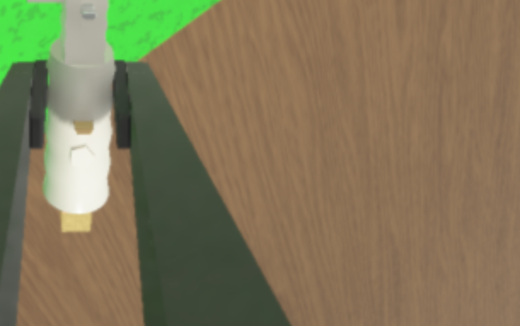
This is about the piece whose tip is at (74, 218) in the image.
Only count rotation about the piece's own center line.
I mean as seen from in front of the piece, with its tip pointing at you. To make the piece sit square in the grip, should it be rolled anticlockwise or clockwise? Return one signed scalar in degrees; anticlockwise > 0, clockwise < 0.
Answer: 5
